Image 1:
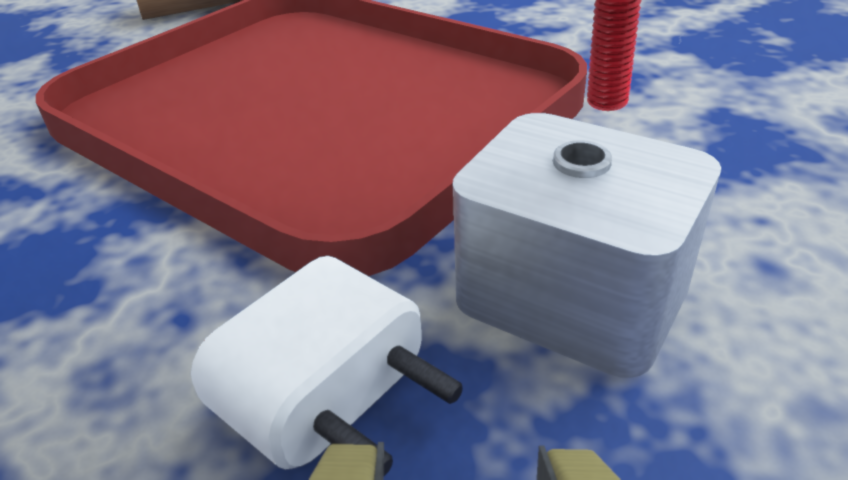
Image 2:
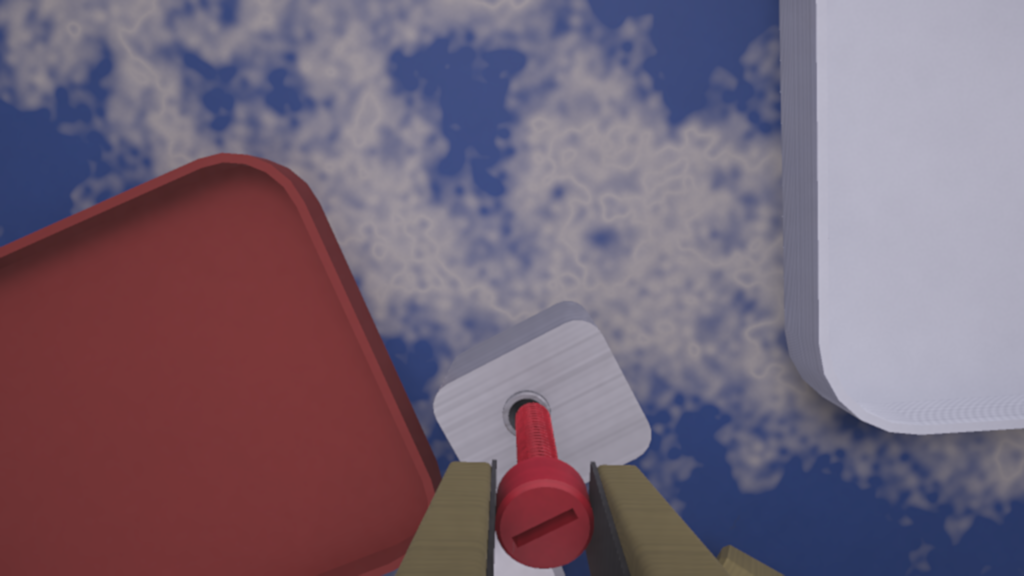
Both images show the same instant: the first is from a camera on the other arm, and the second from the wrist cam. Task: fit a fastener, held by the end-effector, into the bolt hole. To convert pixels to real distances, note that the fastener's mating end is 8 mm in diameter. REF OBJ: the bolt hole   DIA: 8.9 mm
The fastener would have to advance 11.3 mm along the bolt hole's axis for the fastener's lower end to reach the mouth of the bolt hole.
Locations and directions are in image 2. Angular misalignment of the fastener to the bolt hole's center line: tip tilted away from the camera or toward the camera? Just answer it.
Toward

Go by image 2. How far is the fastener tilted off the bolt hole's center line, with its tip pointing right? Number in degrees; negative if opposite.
-1.7

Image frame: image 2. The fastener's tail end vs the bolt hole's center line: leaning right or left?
Right

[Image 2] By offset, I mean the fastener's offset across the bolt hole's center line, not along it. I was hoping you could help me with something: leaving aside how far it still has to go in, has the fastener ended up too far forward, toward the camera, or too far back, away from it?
forward

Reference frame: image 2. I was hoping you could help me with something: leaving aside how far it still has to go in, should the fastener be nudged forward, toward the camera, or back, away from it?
back

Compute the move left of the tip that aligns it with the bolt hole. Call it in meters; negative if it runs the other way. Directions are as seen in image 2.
+0.001

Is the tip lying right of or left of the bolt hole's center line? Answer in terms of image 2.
Right
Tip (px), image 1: [607, 101]
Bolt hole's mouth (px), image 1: [582, 153]
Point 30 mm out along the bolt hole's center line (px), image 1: [599, 6]
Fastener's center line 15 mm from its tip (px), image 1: [614, 27]
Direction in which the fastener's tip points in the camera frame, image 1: [0.09, 0.74, 0.67]
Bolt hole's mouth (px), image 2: [526, 416]
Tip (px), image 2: [532, 418]
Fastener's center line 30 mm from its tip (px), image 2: [541, 493]
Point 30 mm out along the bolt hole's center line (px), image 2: [527, 471]
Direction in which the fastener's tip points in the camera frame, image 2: [-0.01, -0.19, 0.98]
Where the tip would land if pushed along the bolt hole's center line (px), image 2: [532, 402]
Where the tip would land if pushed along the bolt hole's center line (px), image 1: [600, 151]

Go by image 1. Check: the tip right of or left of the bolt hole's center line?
Right

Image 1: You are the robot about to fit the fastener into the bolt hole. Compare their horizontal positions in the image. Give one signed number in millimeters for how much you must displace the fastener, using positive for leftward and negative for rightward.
+3 mm

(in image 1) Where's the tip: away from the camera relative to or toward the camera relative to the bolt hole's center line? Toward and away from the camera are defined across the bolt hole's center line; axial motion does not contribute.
Away

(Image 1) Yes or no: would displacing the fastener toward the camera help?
Yes

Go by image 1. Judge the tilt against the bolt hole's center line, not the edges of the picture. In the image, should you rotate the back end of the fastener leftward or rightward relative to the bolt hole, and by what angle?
Rightward, 1.6°

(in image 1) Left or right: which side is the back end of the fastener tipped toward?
Left
